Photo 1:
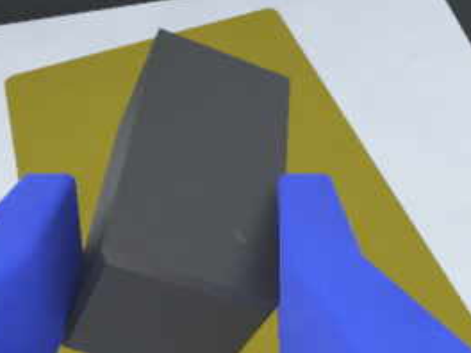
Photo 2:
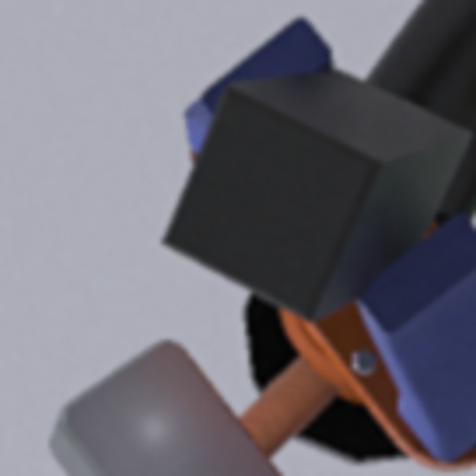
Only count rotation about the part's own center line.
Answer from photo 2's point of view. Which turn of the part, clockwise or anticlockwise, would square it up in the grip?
clockwise
